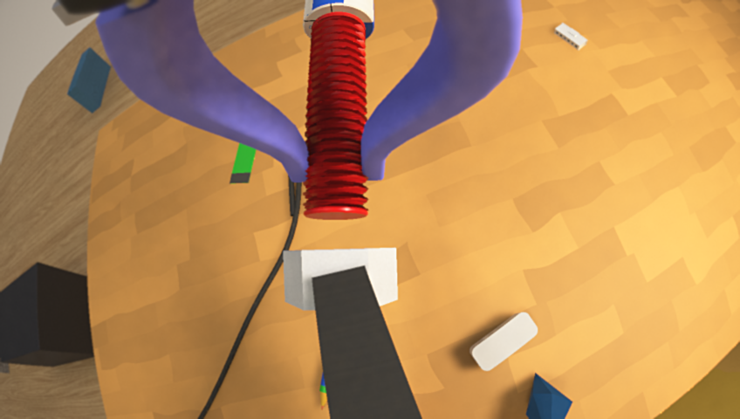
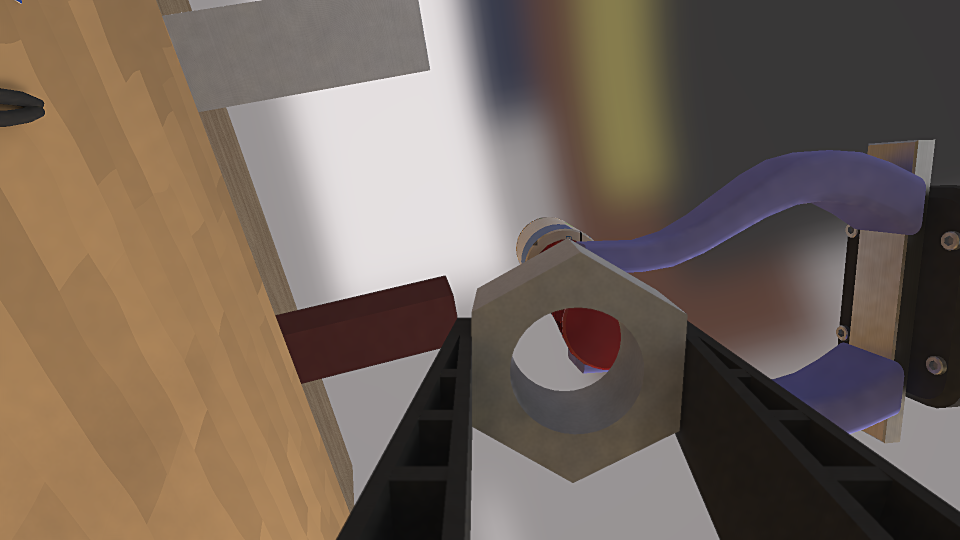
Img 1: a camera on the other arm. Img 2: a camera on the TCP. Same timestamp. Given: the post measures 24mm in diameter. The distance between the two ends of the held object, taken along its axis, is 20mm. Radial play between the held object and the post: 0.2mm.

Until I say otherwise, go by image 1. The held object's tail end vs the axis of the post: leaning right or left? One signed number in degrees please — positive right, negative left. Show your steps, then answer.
Leading end at (338, 249)
10 mm back along its center line: (339, 275)
If it were straight, that would be at (339, 275)
The difference has a component of 0.5 px right
At about 2.58 px/mm, that's 0.5 / 2.58 = 0.2 mm
Its tail end leans asin(0.2 / 10) = 1° that way, so its leading end points left
Final answer: 1
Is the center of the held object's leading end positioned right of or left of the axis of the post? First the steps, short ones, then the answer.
Leading end at (338, 249), post at (335, 216)
Gap along the axis ≈ 11.3 mm
Pushed straight on, it lands at (338, 220)
Its miss has a component of 2.8 px right
Scale that way ≈ 2.68 px/mm
Offset = 2.8 / 2.68 = 1.0 mm
Final answer: right
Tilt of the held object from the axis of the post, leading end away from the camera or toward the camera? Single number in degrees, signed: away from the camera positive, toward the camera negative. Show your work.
If it were straight, the held object would be seen about 88° from end-on
It's seen about 90° from end-on
Its tail end leans 90 - 88 = 2° away from the camera, so its leading end points toward the camera
Final answer: -2
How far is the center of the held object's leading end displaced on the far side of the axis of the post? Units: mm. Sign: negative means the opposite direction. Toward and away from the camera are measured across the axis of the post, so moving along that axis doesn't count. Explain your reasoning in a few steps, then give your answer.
Image 1: leading end at (338, 249), post at (335, 216)
Image 2: leading end at (564, 338), post at (611, 325)
Let g be the gap along the axis, d the offset away from image 1's camera, and s the offset to the right in image 1
s ≈ 1.0 mm
In image 1 it looks 12.8 mm out along the axis: 0.99 g + 0.13 d = 12.8
In image 2 it looks -9.6 mm across the axis (right is positive): -0.71 d - 0.7 s = -9.6
Solving: g = 11.3 mm, d = 12.5 mm
Final answer: 12.5
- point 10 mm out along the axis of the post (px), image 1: (335, 244)
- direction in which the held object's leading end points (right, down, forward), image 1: [-0.03, -0.99, 0.12]
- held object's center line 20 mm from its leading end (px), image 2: (576, 371)
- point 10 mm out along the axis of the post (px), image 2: (620, 337)
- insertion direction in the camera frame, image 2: [0.02, -0.16, 0.99]
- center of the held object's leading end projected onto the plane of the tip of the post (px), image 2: (558, 325)
